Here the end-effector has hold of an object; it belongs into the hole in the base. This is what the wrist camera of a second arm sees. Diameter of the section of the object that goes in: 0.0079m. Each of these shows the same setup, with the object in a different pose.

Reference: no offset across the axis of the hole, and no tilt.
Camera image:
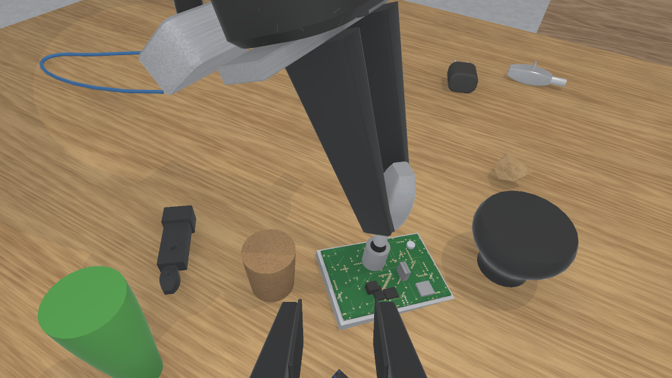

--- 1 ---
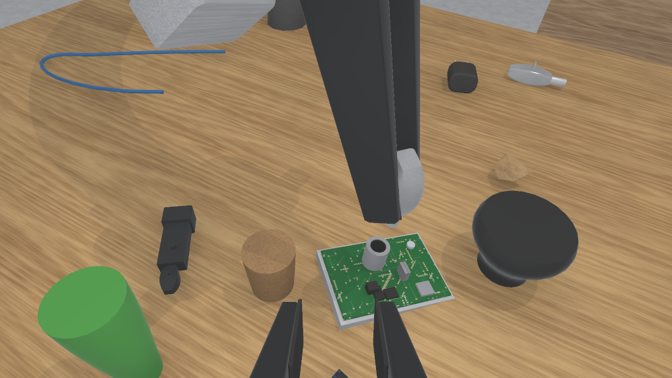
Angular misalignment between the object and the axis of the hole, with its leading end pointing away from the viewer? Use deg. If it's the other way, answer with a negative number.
+16

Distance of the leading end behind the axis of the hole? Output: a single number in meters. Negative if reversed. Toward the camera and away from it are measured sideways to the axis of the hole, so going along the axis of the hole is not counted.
-0.0023
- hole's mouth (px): x=378, y=245
